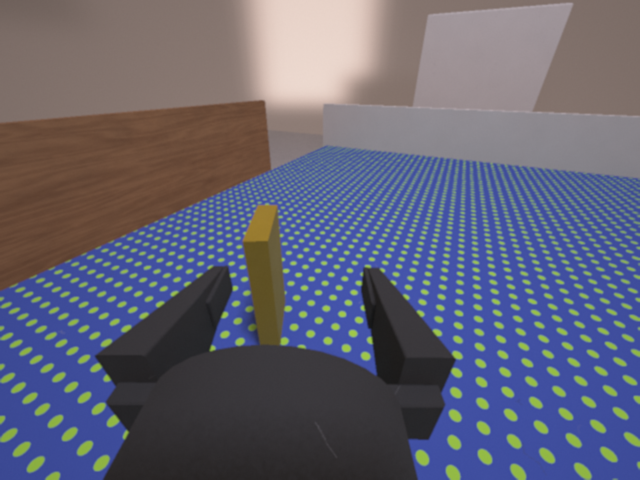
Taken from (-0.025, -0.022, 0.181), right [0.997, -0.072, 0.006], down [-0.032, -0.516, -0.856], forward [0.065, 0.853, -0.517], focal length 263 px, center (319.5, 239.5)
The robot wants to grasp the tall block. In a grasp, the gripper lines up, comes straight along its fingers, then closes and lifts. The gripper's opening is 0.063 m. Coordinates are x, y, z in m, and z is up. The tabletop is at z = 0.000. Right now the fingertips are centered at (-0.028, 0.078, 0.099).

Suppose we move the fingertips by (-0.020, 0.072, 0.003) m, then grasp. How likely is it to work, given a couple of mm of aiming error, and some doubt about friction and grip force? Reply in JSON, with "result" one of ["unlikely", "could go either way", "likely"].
{"result": "likely"}

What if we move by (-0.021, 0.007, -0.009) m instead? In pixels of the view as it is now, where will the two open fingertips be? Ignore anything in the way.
(195, 285) and (317, 286)

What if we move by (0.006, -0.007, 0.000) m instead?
(242, 286) and (378, 287)
